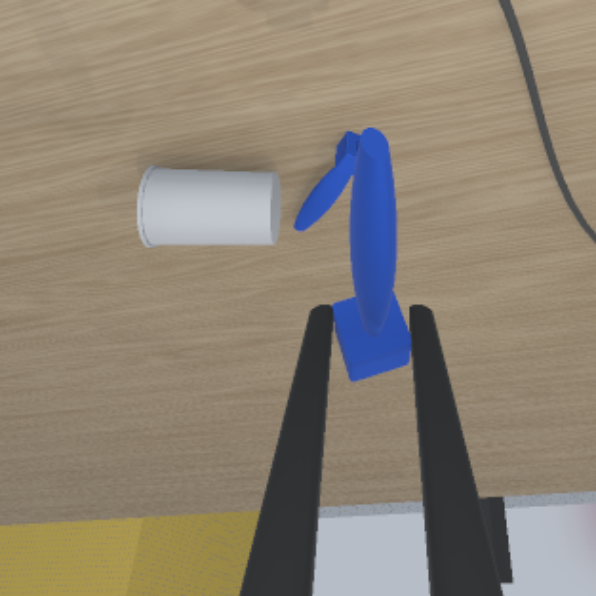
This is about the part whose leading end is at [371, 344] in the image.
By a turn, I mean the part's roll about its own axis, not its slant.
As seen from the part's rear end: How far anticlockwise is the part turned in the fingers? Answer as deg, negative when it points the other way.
18

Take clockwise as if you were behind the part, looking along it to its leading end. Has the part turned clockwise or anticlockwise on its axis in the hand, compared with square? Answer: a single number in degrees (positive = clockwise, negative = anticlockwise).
-18

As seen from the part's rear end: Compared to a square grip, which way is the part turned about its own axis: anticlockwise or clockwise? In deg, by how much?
Anticlockwise, 18°

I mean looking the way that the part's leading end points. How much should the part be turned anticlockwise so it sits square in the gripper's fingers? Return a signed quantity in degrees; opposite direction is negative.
-18
